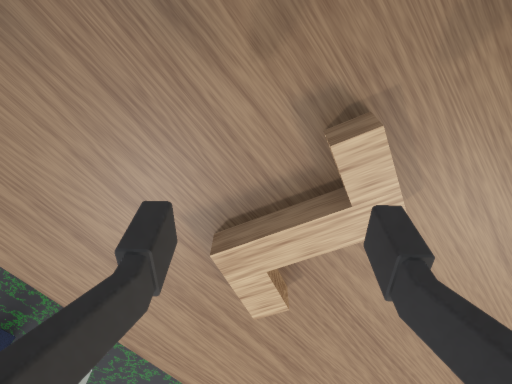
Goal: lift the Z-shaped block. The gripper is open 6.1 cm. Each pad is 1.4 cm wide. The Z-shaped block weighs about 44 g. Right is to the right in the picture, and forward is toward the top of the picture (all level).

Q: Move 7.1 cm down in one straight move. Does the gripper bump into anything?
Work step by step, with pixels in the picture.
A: Path of the gripper's tip: [270, 224] to [267, 139]
Height above the table: 6.6 cm to -0.4 cm
After 4.9 cm, a finger hits the Z-shaped block at [353, 176].
Answer: Yes

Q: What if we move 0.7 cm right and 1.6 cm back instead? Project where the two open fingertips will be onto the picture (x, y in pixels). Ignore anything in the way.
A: [200, 259] and [378, 262]
